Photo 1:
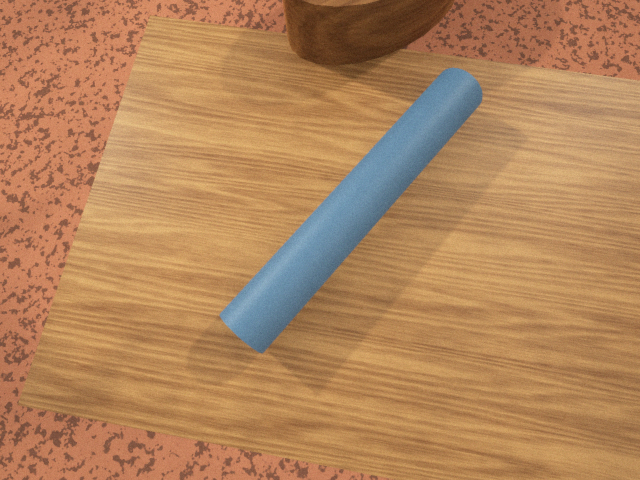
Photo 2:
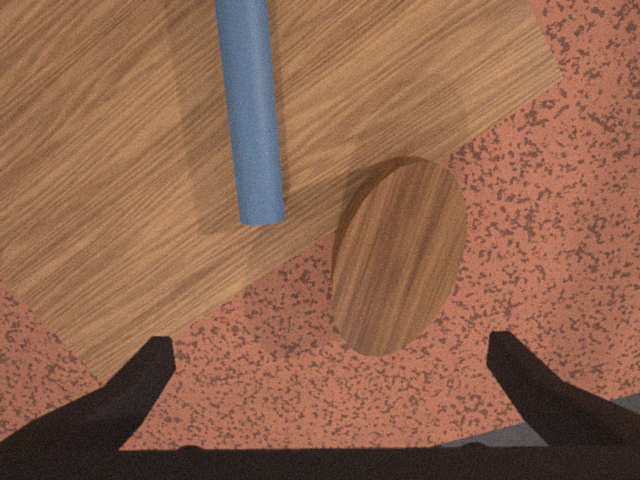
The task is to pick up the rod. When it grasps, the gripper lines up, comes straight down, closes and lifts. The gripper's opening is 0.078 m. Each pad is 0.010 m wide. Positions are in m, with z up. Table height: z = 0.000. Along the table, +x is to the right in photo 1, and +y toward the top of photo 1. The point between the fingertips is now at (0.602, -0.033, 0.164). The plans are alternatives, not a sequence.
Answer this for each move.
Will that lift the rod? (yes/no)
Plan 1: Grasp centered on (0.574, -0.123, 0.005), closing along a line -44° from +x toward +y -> yes
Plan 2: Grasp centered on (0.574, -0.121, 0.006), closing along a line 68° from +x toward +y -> no
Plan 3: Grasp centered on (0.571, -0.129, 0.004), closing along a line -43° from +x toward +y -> yes
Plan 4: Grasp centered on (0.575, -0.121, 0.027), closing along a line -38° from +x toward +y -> no
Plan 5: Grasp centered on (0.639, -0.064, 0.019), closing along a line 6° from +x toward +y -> no
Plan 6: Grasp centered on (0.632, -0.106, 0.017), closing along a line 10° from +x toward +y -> no
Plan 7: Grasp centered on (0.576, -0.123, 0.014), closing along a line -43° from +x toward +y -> yes
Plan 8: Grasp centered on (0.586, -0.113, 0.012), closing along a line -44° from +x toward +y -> yes
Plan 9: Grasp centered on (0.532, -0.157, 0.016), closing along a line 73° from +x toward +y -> no
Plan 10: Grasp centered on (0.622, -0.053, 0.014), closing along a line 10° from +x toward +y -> no
